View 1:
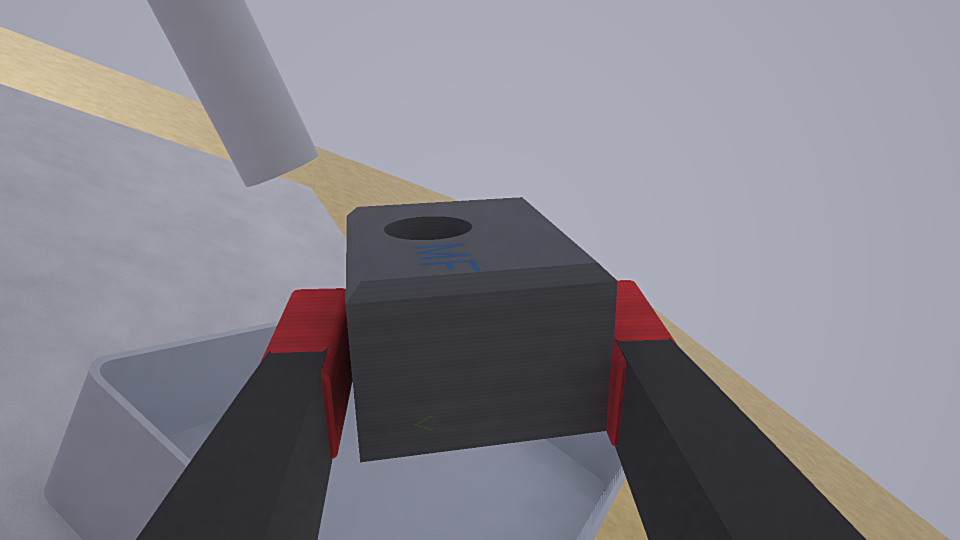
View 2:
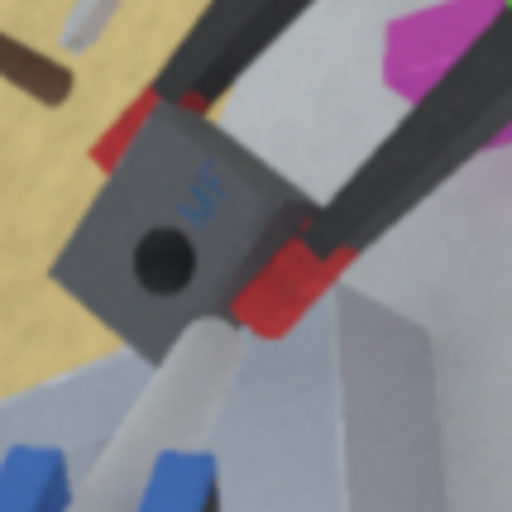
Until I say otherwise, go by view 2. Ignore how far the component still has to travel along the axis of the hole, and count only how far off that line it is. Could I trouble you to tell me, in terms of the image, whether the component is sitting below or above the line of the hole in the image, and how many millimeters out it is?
Below, 15.7 mm
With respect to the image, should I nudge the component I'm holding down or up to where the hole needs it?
up
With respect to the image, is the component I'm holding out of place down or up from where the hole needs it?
down
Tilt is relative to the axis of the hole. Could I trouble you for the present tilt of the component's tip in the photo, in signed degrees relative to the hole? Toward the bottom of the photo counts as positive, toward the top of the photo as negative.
-13°
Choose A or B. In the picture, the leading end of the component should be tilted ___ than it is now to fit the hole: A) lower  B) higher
A
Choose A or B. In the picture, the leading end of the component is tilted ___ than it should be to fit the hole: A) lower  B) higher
B
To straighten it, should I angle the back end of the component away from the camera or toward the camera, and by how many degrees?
Away from the camera, 15 degrees
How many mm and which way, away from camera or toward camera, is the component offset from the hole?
13.8 mm toward the camera.
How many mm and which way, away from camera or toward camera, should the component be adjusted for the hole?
13.8 mm away from the camera.
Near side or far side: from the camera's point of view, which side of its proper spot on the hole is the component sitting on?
Near side
